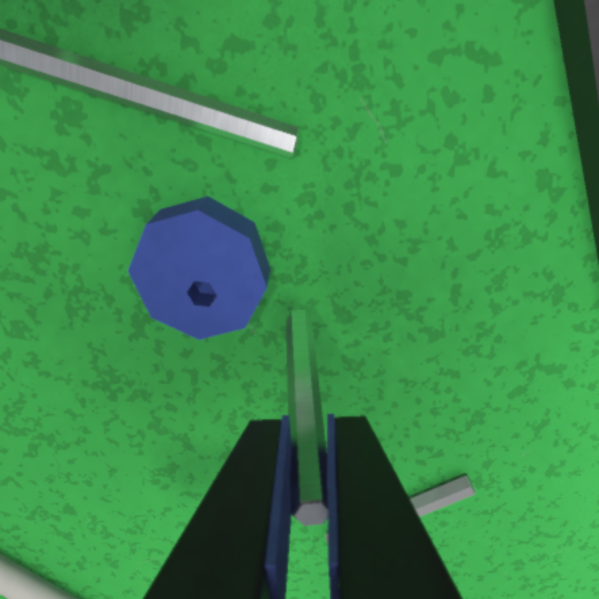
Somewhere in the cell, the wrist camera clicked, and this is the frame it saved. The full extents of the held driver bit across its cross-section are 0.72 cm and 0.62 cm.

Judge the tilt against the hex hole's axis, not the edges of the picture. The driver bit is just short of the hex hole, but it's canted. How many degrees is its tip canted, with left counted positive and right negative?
+3.7°
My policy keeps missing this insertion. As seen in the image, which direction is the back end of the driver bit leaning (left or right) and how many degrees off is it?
Right, 3.7 degrees
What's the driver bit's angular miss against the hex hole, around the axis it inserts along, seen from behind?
9.6 degrees counterclockwise
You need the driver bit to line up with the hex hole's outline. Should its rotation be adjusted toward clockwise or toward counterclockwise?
It should be adjusted toward clockwise.
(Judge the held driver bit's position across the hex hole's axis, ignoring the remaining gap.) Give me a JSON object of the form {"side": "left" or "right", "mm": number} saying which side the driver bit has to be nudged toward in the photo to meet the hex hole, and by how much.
{"side": "left", "mm": 26.5}
